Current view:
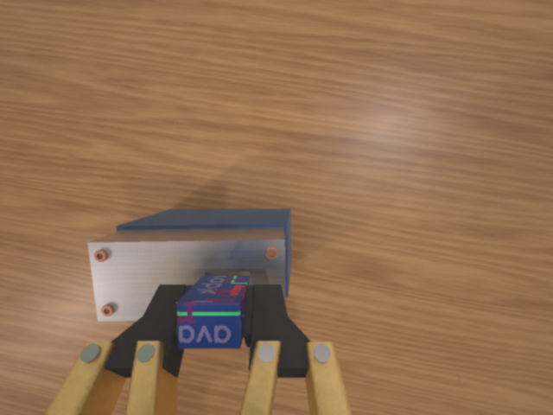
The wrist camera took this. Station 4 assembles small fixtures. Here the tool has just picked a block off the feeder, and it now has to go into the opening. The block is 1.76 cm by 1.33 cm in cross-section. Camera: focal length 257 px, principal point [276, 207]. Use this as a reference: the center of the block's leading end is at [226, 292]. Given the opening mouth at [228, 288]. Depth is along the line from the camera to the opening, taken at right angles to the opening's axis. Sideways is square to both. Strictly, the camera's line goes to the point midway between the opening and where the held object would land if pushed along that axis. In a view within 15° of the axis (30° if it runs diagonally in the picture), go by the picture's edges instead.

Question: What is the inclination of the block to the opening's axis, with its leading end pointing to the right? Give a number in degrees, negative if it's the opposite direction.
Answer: 3
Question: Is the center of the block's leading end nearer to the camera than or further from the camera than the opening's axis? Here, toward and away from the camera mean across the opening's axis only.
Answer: nearer
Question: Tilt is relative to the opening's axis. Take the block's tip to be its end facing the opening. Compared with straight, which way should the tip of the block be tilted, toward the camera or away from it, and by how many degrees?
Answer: Toward the camera, 6°
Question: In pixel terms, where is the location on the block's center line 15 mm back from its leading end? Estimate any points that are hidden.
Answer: [217, 309]
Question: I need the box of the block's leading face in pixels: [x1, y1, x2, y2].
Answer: [204, 276, 248, 308]
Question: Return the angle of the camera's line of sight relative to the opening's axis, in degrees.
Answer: 28
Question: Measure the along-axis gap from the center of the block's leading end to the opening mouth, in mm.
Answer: 12.2
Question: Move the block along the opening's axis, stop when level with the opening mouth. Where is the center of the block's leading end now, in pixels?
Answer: [232, 278]
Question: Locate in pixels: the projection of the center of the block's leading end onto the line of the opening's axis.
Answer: [221, 303]
